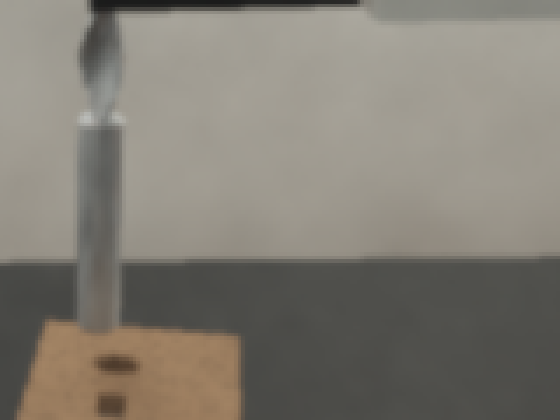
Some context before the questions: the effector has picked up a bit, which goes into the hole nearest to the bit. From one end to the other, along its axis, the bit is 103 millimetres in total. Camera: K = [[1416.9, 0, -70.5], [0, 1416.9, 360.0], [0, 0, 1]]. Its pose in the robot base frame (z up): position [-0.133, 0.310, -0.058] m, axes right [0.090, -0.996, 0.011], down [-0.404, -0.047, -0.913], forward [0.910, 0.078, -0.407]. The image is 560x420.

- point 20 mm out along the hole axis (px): [124, 276]
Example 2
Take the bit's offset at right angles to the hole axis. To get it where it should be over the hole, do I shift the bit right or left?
right
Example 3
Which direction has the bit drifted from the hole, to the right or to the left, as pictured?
It has drifted to the left.
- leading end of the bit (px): [97, 327]
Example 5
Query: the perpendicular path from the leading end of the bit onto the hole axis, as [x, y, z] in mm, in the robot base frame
[-0.3, -4.9, 0.0]
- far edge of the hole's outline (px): [118, 354]
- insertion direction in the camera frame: [-0.01, 0.91, 0.41]
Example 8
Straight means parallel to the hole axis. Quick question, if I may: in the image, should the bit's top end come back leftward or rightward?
It should come back 3° rightward.
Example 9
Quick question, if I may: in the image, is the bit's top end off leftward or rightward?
It is off 3° leftward.
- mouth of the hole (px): [118, 362]
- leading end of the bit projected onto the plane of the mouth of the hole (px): [95, 361]
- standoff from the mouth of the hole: 8.0 mm
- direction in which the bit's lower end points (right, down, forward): [0.03, 0.91, 0.41]
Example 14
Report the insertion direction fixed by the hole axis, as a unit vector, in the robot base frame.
[0.00, 0.00, -1.00]
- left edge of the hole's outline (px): [96, 361]
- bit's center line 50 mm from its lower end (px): [101, 98]
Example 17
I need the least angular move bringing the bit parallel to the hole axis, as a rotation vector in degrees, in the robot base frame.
[3, 0, 0]
